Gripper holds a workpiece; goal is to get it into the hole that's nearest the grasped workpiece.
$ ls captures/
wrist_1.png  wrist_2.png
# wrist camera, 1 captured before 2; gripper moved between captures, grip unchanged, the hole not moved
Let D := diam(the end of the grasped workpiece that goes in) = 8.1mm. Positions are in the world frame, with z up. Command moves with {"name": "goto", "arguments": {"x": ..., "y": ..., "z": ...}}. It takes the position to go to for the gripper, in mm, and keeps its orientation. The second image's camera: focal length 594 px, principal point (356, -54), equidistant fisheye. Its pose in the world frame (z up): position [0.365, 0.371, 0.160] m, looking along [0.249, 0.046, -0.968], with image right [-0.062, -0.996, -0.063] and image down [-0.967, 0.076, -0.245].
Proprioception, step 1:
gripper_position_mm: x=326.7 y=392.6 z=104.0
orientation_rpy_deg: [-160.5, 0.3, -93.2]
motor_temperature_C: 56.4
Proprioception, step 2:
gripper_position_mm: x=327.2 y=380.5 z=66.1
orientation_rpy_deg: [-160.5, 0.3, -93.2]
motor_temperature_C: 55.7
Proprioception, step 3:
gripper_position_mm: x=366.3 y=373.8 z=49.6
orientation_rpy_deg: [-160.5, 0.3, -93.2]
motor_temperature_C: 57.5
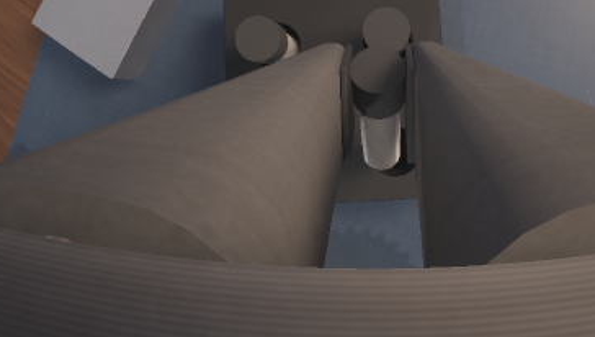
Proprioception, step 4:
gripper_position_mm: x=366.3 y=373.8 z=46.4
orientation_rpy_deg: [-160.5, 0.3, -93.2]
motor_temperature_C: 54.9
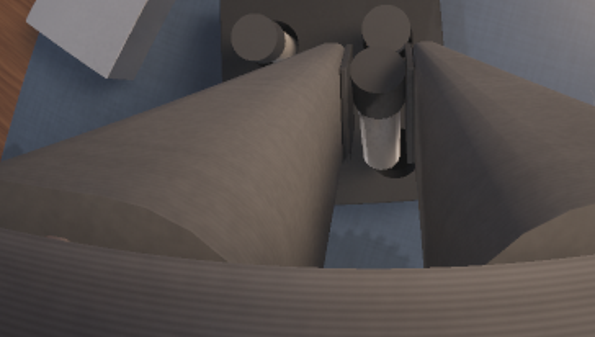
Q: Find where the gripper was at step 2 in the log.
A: x=327.2 y=380.5 z=66.1
